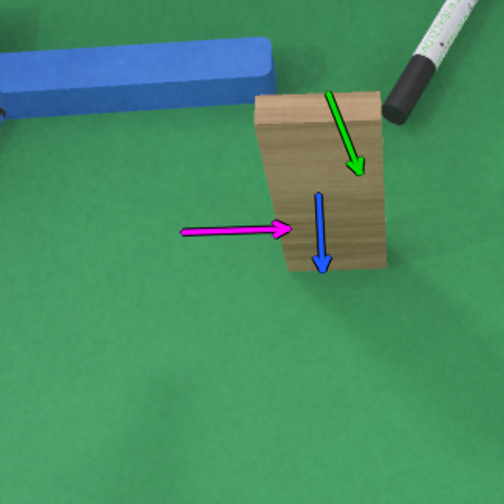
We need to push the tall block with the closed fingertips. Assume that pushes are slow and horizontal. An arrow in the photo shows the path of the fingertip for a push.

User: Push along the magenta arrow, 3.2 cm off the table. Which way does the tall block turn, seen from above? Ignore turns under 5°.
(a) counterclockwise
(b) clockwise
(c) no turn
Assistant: c
